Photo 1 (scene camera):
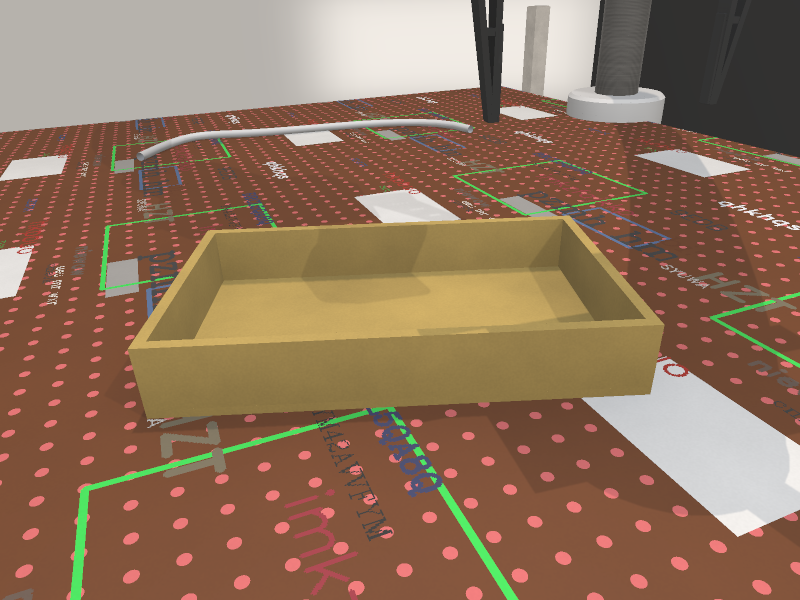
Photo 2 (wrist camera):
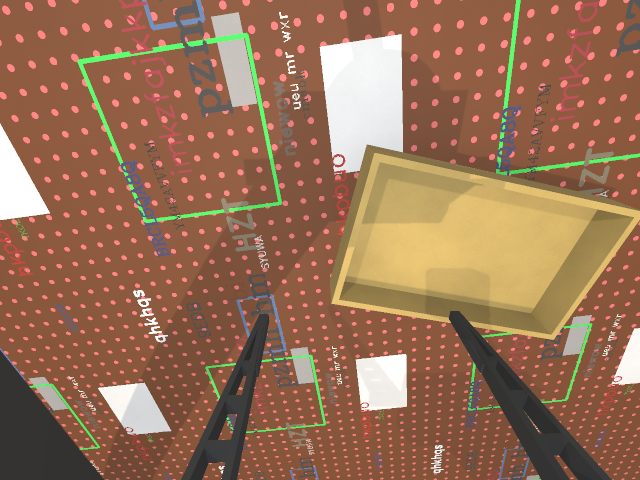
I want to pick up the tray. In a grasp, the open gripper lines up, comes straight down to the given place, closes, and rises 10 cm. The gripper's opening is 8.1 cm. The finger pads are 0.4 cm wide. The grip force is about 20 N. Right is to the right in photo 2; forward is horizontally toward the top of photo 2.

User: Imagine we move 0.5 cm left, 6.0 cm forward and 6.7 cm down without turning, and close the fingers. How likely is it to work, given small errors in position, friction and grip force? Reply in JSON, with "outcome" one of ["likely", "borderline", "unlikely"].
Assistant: {"outcome": "unlikely"}

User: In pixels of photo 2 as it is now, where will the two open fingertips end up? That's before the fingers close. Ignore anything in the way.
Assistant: (268, 151) and (413, 150)

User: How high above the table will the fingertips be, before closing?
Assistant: 0.8 cm
